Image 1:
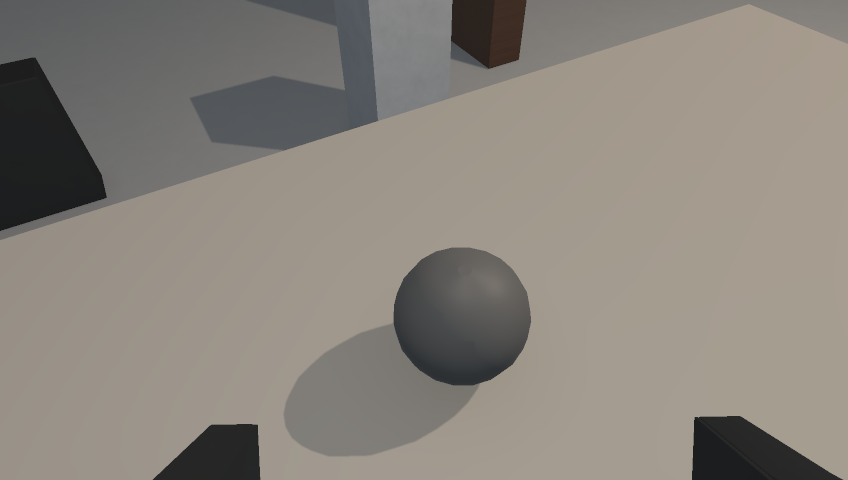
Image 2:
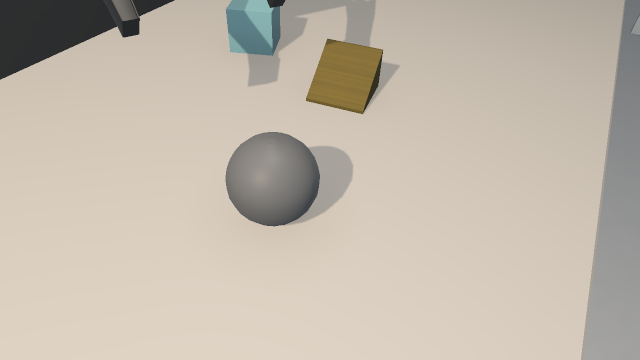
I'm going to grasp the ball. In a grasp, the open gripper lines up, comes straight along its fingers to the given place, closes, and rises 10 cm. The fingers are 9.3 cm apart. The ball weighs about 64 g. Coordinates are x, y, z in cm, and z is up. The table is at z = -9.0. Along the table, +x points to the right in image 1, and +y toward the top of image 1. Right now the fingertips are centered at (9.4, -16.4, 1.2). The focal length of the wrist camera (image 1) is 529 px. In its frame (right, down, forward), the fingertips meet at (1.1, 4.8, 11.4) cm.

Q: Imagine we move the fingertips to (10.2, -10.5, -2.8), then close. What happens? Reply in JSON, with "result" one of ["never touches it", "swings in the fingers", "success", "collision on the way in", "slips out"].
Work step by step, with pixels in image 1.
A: Open fingertips: (346, 341) and (615, 337)
Their height above the table: 6.2 cm
Way in: clear.
Between the pads: nothing. They close 1.7 cm short of it.
Answer: {"result": "never touches it"}

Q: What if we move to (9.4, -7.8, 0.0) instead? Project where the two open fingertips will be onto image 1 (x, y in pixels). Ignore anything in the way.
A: (321, 226) and (592, 222)

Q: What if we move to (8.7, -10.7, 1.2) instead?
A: (280, 268) and (601, 263)

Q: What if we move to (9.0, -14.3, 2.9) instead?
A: (244, 339) and (669, 333)

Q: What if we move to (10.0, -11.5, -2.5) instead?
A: (337, 360) and (620, 356)

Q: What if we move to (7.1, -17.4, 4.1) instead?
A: (66, 463) and (640, 453)

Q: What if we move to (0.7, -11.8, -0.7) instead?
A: (21, 339) and (329, 334)

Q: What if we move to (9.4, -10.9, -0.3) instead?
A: (309, 306) and (612, 301)

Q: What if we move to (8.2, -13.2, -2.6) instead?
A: (273, 409) and (575, 404)
